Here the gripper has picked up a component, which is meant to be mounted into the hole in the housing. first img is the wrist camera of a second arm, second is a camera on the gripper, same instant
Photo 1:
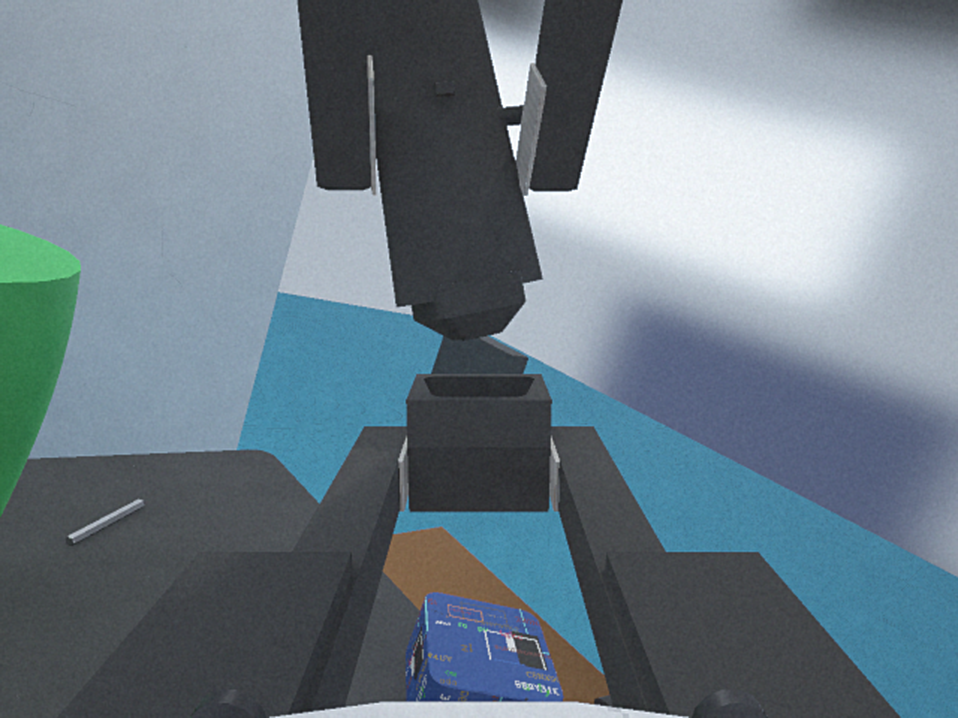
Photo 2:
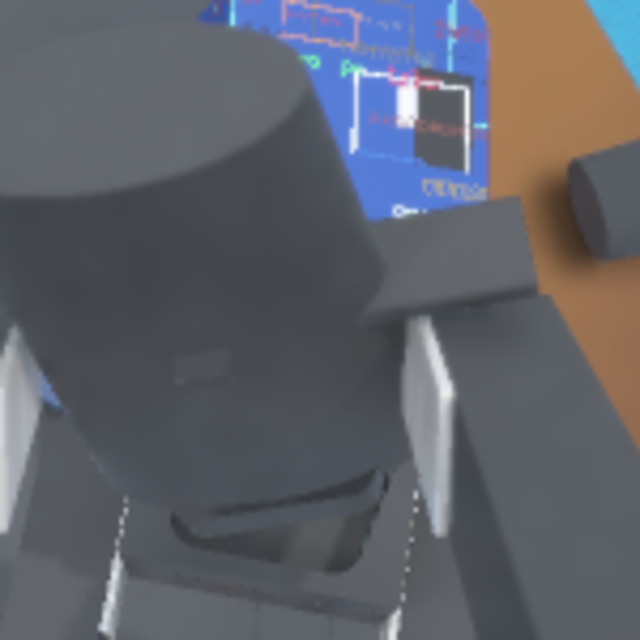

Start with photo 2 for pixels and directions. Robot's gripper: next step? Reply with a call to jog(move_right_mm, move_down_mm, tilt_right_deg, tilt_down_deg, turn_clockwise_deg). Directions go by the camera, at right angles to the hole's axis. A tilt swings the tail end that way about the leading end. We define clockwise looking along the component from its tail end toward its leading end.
jog(-0.2, 0.3, 9, 6, 18)
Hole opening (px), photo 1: (479, 386)
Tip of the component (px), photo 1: (479, 335)
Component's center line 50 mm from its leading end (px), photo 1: (437, 106)
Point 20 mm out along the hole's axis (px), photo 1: (479, 298)
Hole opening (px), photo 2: (275, 478)
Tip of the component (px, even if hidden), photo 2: (280, 458)
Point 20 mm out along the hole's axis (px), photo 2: (281, 448)
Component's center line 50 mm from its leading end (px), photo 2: (195, 283)
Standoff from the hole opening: 12 mm
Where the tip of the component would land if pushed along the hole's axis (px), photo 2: (277, 475)
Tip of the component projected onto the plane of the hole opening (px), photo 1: (479, 385)
